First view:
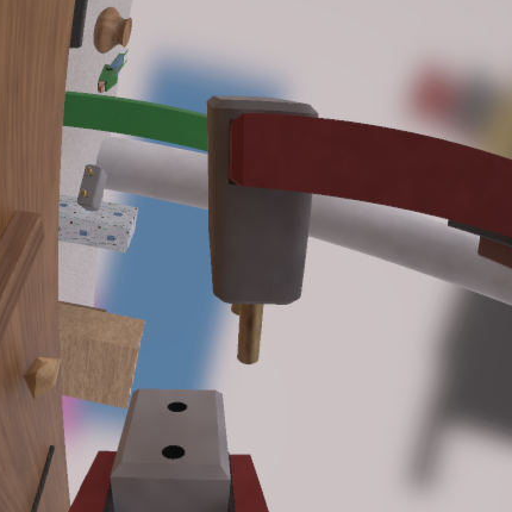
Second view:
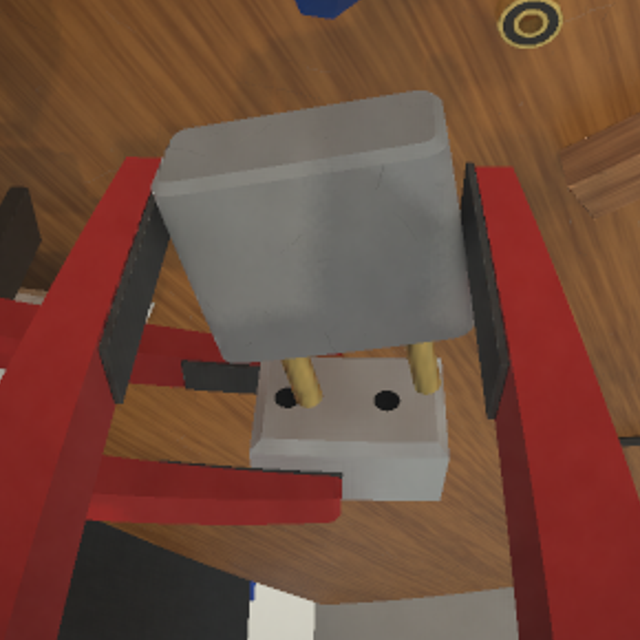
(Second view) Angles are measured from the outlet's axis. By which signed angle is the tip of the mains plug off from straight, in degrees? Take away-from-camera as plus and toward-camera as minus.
-1.5°

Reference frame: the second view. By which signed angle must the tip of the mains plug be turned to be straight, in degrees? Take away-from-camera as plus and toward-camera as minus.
+1.5°

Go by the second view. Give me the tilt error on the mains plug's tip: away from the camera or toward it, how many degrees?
Toward the camera, 1.5°

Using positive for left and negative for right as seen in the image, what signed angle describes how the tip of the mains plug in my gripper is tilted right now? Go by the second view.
-12.5°

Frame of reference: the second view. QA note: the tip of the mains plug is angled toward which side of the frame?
Right

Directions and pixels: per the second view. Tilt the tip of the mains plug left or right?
Left

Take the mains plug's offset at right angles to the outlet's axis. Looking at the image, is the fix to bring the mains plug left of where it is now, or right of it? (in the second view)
The fix is to bring it left.

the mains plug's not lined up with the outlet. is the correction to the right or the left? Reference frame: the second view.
to the left

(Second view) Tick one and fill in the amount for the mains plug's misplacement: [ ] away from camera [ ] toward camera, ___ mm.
Toward camera, 15 mm

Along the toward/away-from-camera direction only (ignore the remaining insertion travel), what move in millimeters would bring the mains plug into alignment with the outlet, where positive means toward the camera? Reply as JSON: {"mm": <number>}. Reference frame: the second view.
{"mm": -15}

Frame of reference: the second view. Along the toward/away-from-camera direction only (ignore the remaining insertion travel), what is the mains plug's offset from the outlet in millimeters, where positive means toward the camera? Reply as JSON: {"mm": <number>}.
{"mm": 15}
